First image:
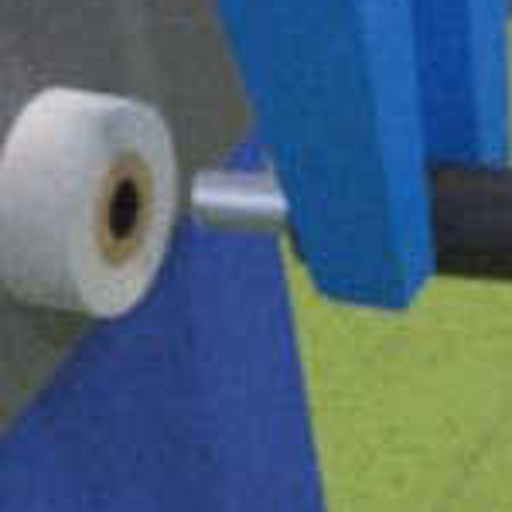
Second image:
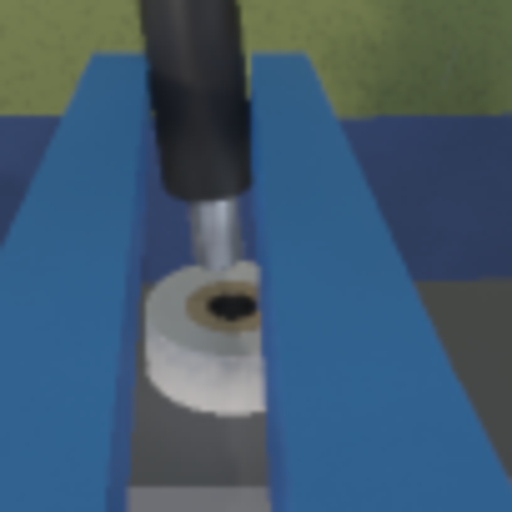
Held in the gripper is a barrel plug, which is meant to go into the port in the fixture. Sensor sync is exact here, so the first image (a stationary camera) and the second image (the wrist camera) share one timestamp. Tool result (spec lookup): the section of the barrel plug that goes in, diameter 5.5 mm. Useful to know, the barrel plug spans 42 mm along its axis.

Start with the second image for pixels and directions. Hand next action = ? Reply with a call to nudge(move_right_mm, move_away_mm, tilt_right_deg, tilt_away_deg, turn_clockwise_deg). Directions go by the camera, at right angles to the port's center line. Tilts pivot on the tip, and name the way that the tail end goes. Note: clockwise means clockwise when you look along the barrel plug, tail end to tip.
nudge(1.5, 1.6, 6, 1, 0)
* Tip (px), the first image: (196, 197)
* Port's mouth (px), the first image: (123, 209)
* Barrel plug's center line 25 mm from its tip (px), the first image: (454, 219)
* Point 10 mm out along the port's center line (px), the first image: (219, 226)
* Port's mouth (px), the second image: (232, 306)
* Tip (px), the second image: (219, 262)
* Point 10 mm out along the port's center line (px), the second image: (233, 233)
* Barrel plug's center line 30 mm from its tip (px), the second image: (190, 19)
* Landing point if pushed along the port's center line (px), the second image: (219, 314)
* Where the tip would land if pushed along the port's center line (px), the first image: (128, 185)
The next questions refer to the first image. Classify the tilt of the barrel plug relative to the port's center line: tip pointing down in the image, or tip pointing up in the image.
Down
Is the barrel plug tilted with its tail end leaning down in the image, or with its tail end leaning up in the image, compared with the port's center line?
Up
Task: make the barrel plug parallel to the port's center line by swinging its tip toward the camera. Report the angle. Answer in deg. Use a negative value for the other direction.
-4
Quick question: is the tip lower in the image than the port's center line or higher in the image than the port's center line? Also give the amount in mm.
Higher, 2.2 mm
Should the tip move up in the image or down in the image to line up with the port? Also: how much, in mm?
Down, 2.2 mm
